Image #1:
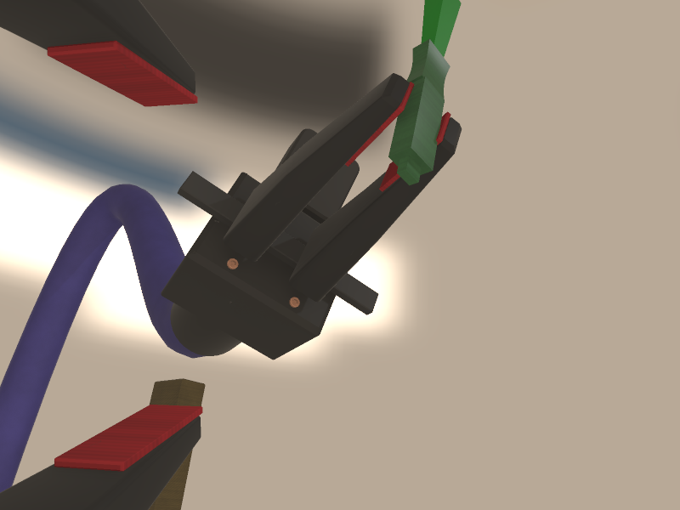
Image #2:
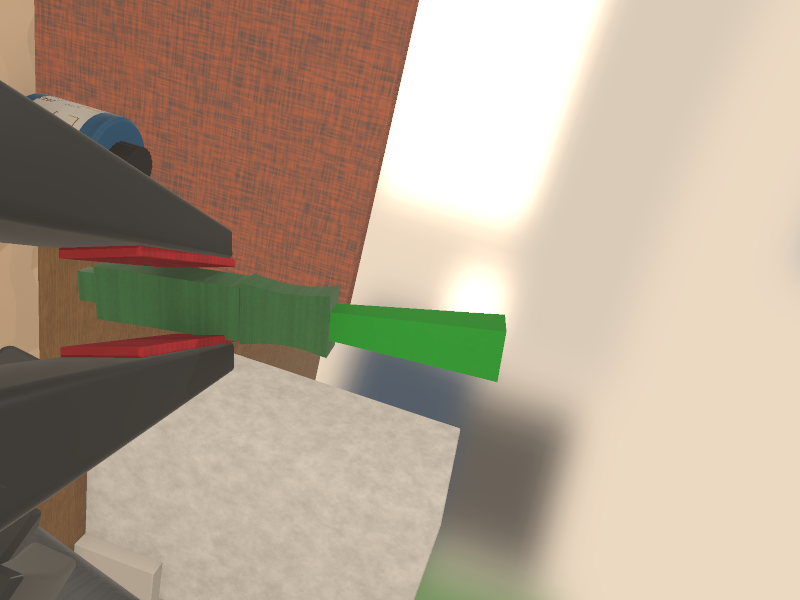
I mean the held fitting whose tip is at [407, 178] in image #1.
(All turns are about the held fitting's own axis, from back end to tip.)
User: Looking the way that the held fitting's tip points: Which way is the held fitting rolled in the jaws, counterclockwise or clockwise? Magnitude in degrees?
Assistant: 18° counterclockwise
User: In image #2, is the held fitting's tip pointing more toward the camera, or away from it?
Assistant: Away
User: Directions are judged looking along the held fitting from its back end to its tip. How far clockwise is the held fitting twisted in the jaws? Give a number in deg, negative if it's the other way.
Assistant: -18
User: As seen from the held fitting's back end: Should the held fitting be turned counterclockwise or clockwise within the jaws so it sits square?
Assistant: Clockwise
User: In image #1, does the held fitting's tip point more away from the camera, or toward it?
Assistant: Toward
